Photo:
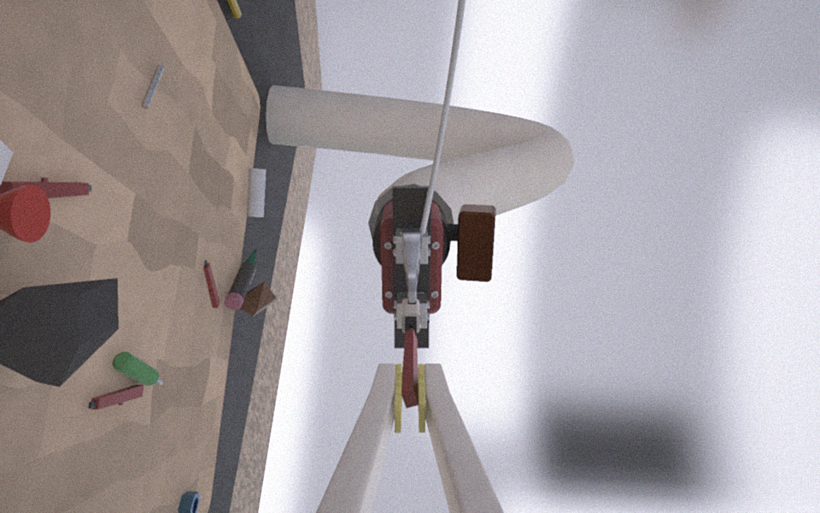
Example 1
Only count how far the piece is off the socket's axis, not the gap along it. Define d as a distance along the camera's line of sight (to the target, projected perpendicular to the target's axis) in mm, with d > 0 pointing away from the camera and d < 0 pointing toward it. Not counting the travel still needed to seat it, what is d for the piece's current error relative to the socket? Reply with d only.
-4.7
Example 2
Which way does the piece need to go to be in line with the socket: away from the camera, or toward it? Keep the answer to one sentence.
It needs to go away from the camera.
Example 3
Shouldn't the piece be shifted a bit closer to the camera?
No
